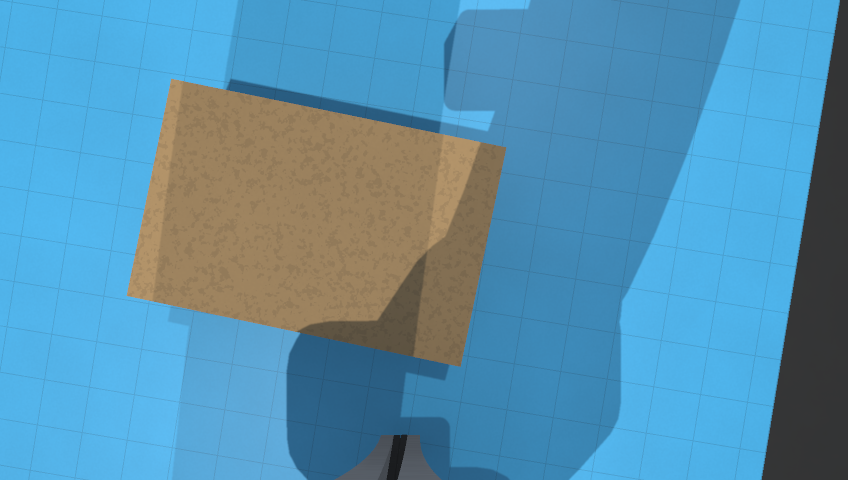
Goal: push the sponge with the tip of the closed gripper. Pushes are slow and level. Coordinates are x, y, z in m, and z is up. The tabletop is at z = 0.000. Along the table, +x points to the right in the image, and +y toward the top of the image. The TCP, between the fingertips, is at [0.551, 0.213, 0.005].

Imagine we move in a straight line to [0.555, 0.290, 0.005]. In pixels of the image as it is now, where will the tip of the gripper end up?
[414, 215]

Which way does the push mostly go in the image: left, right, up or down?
up

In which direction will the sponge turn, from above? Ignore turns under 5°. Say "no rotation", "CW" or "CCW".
CCW
